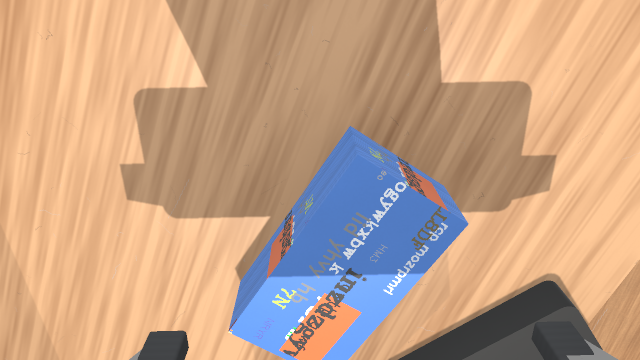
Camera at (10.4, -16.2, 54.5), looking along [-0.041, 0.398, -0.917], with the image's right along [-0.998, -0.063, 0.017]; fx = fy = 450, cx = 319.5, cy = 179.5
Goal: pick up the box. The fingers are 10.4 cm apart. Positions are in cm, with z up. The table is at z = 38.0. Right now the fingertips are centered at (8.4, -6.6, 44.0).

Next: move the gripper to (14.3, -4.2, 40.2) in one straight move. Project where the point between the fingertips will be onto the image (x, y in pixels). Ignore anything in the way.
(194, 306)

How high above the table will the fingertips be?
2.2 cm

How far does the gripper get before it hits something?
About 5.6 cm
